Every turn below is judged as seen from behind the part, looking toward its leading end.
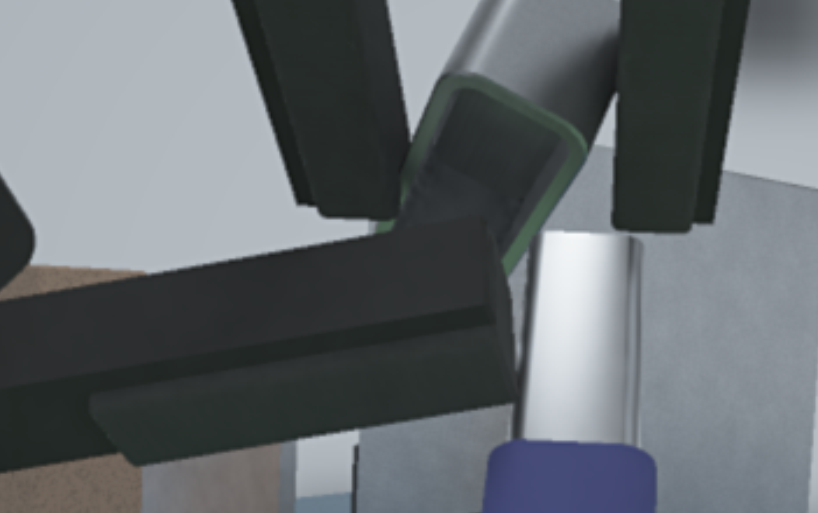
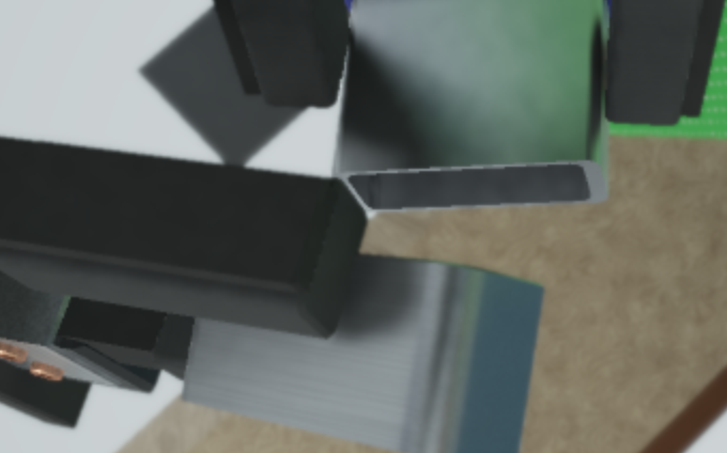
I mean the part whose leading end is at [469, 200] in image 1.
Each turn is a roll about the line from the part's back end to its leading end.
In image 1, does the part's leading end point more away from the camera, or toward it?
toward

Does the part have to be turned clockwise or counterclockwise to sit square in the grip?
clockwise
